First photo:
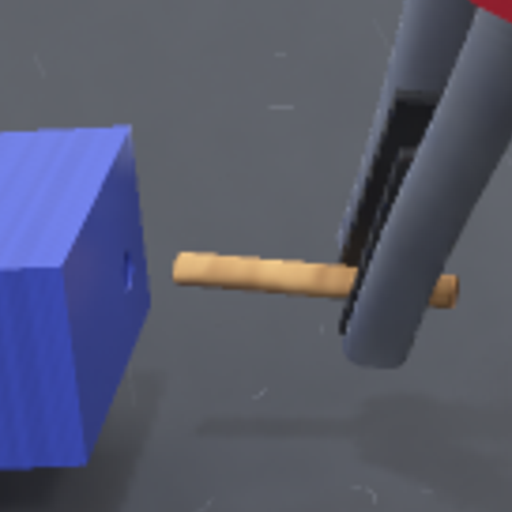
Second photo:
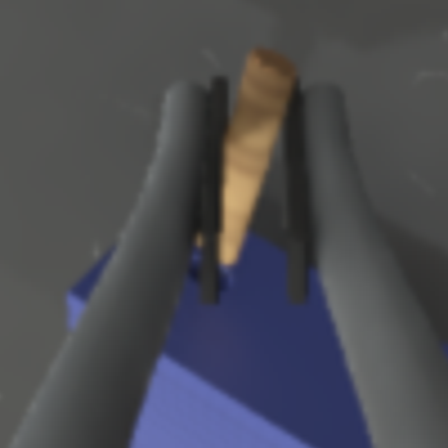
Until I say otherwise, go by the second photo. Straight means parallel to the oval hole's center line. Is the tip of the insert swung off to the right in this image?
No.
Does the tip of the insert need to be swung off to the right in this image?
Yes.
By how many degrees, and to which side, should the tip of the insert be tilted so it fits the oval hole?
8° to the right
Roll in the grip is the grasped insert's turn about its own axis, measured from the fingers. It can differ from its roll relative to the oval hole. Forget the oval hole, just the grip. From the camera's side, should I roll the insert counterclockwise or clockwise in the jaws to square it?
counterclockwise
